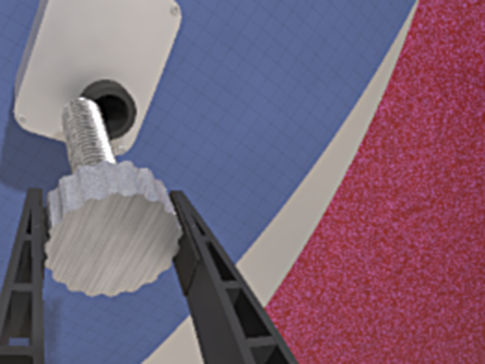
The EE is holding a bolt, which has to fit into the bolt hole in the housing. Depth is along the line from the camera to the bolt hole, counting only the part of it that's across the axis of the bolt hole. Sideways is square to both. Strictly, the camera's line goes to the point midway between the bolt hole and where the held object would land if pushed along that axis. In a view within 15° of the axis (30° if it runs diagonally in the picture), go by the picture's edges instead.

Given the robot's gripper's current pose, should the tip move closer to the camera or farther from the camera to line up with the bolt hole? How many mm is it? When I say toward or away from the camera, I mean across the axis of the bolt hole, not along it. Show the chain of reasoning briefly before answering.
Tip at (80, 115), bolt hole at (109, 113)
Gap along the axis ≈ 8.0 mm
Pushed straight in, it lands at (78, 110)
Its miss has a component of 15.5 px closer to the camera
Scale that way ≈ 1.82 px/mm
Offset = 15.5 / 1.82 = 8.5 mm
Answer: 8.5 mm farther
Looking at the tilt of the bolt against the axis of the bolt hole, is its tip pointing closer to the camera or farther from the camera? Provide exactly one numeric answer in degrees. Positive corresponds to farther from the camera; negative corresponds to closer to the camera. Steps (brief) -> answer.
Tip at (80, 115)
50 mm back along its center line: (95, 171)
If it were straight, that would be at (94, 153)
The difference has a component of 16.7 px farther from the camera
At about 2.21 px/mm, that's 16.7 / 2.21 = 7.6 mm
Its tail end leans asin(7.6 / 50) = 9° that way, so its tip points closer to the camera
Answer: -9
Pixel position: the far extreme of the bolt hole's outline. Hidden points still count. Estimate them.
(116, 131)
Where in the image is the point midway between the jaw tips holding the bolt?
(104, 208)
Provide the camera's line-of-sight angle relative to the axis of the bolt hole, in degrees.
21
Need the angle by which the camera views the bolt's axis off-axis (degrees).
28
